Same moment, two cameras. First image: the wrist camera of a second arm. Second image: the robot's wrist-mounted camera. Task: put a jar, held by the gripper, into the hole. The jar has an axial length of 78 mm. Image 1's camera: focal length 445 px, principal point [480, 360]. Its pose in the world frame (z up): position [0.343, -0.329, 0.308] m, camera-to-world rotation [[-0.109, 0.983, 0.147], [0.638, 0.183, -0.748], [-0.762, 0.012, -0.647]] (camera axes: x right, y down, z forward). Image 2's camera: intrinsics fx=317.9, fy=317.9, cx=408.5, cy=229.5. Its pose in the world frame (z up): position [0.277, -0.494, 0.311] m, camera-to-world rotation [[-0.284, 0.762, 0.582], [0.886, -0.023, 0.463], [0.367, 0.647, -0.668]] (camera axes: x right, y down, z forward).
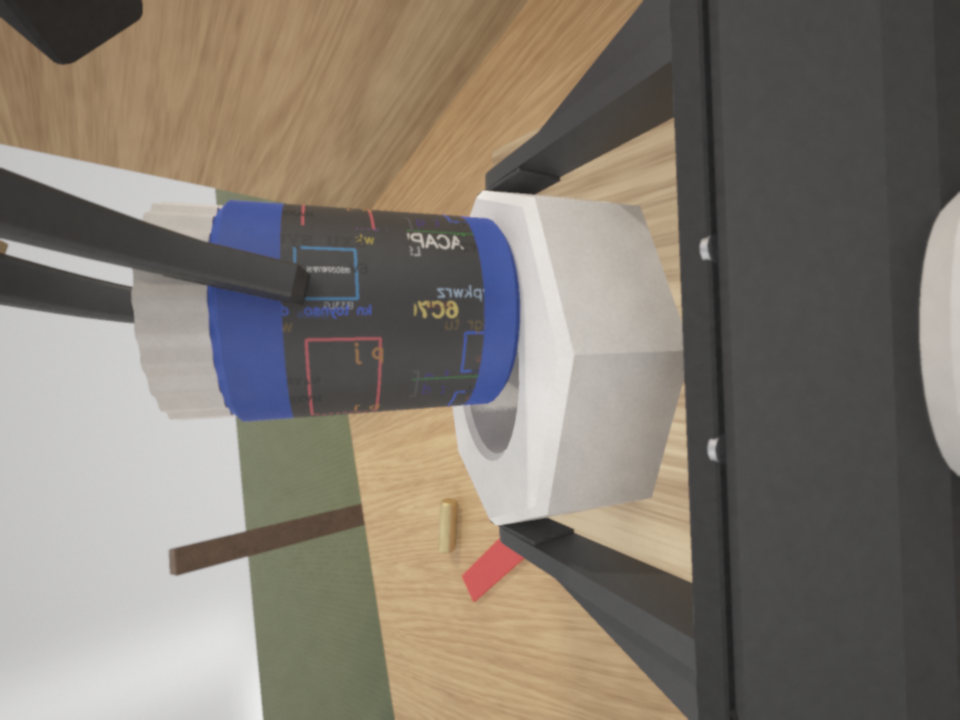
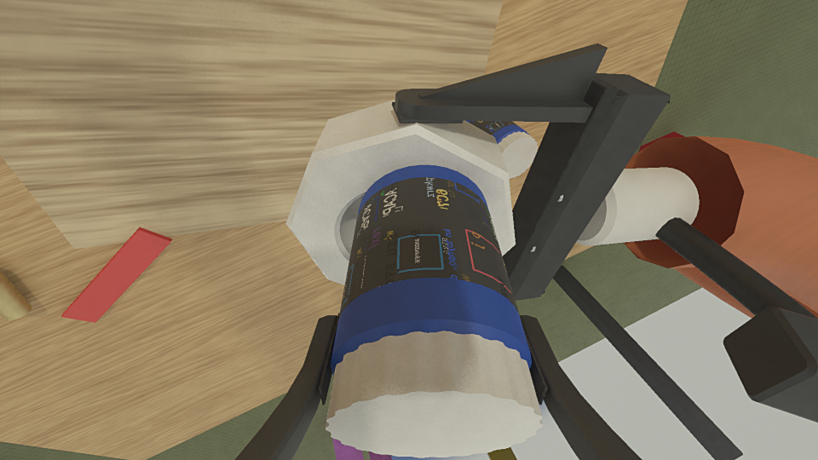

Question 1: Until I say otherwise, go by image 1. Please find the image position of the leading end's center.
[486, 312]

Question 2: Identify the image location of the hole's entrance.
[482, 363]

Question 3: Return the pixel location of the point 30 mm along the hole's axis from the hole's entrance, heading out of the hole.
[383, 368]

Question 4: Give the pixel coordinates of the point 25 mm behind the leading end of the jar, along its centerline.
[400, 313]

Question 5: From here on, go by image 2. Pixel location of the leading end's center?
[422, 217]

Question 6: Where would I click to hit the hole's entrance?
[400, 240]

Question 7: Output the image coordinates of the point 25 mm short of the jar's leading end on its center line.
[424, 262]

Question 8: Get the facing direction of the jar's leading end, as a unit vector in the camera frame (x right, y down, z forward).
[0.00, -0.68, 0.73]

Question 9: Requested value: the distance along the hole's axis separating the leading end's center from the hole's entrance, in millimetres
0.7 mm

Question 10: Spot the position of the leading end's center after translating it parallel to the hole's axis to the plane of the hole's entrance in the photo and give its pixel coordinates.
[422, 216]

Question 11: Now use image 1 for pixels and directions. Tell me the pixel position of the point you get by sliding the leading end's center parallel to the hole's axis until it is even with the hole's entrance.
[488, 312]

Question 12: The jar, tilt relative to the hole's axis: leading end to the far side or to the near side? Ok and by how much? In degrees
Far side, 1 degree

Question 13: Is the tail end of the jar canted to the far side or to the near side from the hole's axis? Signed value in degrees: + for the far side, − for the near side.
-1

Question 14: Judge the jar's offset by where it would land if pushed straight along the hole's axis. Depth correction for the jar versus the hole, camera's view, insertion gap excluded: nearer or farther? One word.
farther

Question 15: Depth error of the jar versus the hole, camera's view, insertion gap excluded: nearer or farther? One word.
nearer
